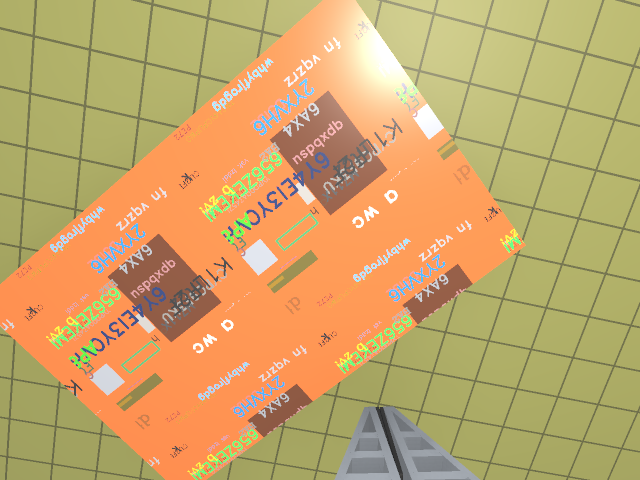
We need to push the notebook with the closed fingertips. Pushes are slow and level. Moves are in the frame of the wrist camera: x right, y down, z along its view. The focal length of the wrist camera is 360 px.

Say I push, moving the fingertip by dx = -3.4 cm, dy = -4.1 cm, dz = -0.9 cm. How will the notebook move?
It slides along with almost no turn.
